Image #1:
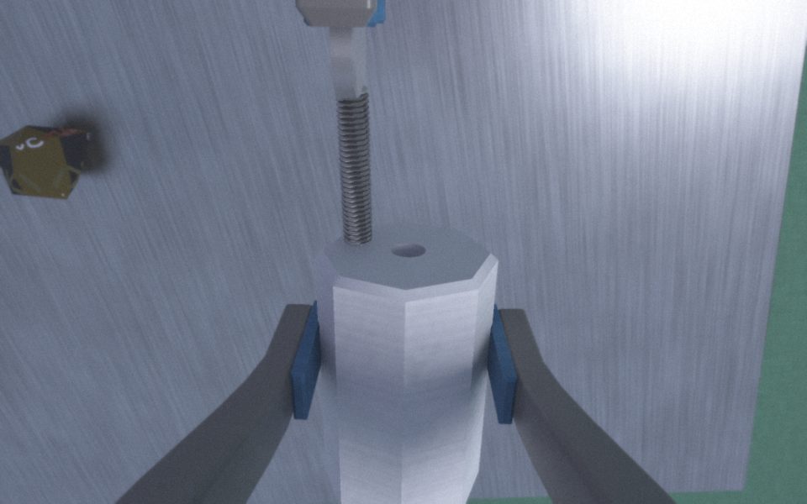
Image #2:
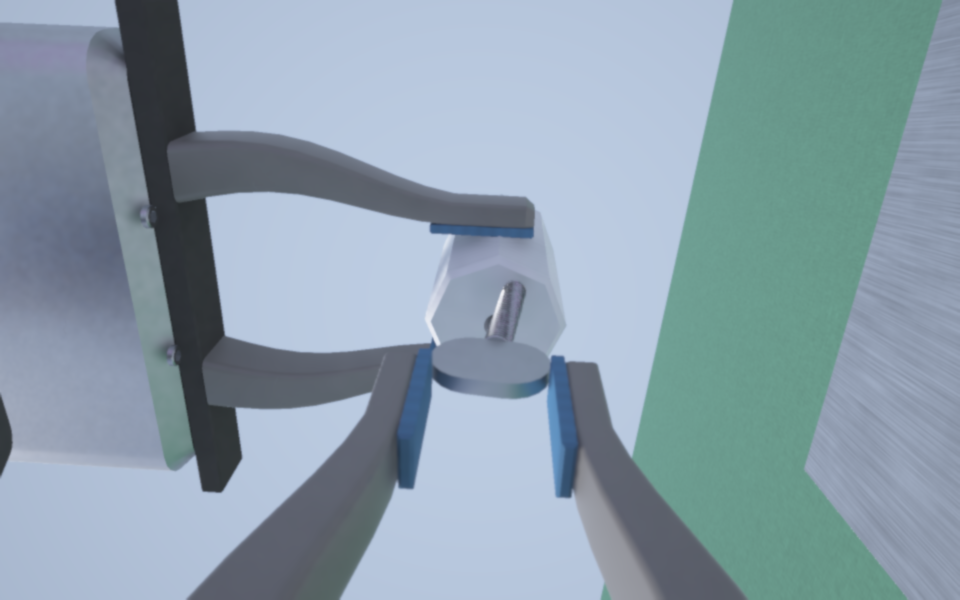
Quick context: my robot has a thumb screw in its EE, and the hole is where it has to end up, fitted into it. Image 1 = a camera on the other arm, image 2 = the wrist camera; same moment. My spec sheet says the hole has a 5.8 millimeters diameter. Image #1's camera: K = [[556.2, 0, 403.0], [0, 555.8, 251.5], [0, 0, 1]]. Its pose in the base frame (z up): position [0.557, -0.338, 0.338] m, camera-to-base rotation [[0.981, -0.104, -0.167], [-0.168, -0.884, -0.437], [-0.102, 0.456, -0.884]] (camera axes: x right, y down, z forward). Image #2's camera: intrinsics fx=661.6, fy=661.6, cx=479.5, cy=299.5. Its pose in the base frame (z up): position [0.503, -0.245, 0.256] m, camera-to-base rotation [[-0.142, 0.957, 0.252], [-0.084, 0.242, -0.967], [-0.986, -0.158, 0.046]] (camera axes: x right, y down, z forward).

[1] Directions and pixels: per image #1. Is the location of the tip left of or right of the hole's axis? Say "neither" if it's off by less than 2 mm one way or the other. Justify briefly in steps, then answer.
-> Tip at (358, 239), hole at (408, 250)
Gap along the axis ≈ 0.4 mm
Pushed straight in, it lands at (358, 241)
Its miss has a component of 50.1 px left
Scale that way ≈ 6.04 px/mm
Offset = 50.1 / 6.04 = 8.3 mm
=> Left
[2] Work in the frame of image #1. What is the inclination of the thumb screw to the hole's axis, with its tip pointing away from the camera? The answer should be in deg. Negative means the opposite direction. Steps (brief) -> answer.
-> If it were straight, the thumb screw would be seen about 68° from end-on
It's seen about 60° from end-on
Its tail end leans 68 - 60 = 8° towards the camera, so its tip points away from the camera
=> 8
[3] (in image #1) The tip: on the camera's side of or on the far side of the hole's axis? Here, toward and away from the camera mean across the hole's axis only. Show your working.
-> Image #1: tip at (358, 239), hole at (408, 250)
Image #2: tip at (514, 290), hole at (497, 326)
Let g be the gap along the axis, d the offset away from image #1's camera, and s the offset to the right in image #1
s ≈ -8.3 mm
In image #1 it looks 1.6 mm out along the axis: 0.92 g + 0.39 d + 0.02 s = 1.6
In image #2 it looks 3.2 mm across the axis (right is positive): 1.0 d + 0.03 s = 3.2
Solving: g = 0.5 mm, d = 3.4 mm
=> Far side
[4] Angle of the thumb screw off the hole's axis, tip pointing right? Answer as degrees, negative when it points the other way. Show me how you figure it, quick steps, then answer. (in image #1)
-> Tip at (358, 239)
30 mm back along its center line: (350, 53)
If it were straight, that would be at (354, 49)
The difference has a component of 3.1 px left
At about 7.0 px/mm, that's 3.1 / 7.0 = 0.4 mm
Its tail end leans asin(0.4 / 30) = 1° that way, so its tip points right
=> 1
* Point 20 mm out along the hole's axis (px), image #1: (411, 126)
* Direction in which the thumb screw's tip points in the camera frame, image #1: [-0.01, 0.86, 0.52]
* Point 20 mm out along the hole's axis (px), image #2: (495, 376)
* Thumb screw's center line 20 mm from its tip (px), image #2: (500, 335)
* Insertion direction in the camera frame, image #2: [0.04, -0.42, 0.91]
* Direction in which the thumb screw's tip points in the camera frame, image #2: [0.17, -0.40, 0.90]
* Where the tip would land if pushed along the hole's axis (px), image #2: (514, 290)
